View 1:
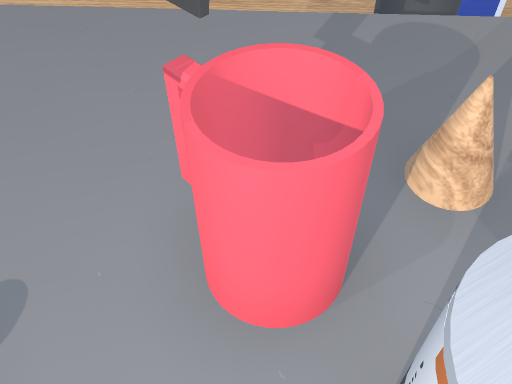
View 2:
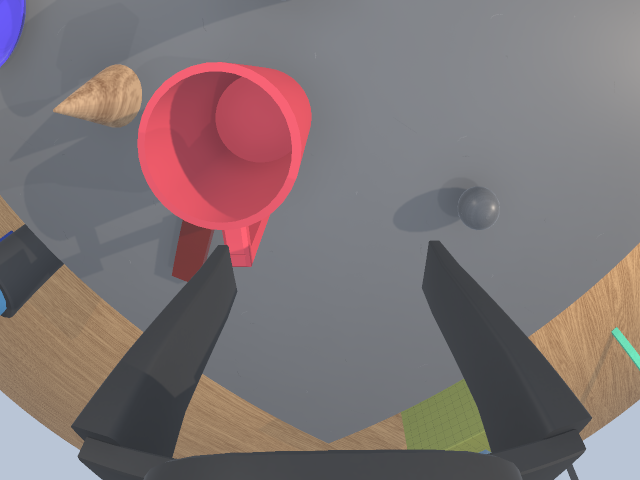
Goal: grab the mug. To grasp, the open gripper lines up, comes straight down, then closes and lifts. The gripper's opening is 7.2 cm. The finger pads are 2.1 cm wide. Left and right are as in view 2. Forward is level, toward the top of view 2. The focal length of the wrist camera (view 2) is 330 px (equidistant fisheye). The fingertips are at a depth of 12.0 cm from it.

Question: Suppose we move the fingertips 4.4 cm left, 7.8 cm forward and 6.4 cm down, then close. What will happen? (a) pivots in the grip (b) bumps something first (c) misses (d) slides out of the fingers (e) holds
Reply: d
